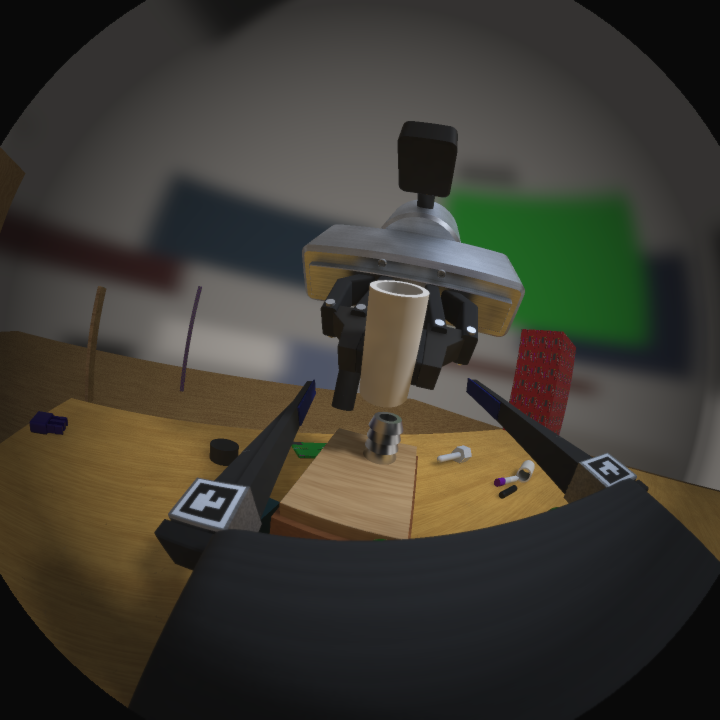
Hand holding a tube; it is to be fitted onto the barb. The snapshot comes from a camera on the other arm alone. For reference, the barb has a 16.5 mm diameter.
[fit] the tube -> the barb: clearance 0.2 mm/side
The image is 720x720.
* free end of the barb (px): (388, 417)
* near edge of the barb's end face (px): (387, 423)
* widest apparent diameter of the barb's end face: 28 px
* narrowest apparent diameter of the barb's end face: 11 px
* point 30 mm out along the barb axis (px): (401, 353)
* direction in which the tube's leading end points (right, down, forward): [-0.08, 0.85, 0.51]
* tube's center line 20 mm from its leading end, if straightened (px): (392, 347)
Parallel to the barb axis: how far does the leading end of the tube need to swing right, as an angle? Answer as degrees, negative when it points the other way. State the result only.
-1
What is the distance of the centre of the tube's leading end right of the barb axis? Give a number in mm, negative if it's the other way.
-4
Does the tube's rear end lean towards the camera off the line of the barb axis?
yes
